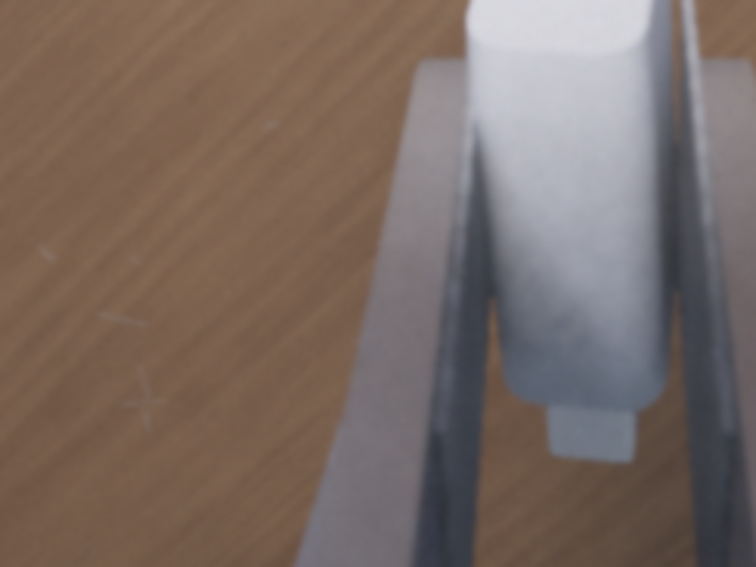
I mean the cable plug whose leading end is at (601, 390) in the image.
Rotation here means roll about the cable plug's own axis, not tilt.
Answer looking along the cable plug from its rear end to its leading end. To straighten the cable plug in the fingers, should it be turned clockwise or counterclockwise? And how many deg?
Counterclockwise, 8.1 degrees
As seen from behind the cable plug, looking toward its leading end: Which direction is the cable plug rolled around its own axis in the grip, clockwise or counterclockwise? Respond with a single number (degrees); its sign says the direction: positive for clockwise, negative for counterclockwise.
8.1
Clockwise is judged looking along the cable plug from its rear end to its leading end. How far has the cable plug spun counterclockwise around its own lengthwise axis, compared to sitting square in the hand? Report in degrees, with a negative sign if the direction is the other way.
-8.1
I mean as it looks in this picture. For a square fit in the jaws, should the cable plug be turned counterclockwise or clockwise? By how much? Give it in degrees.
Counterclockwise, 8.1 degrees
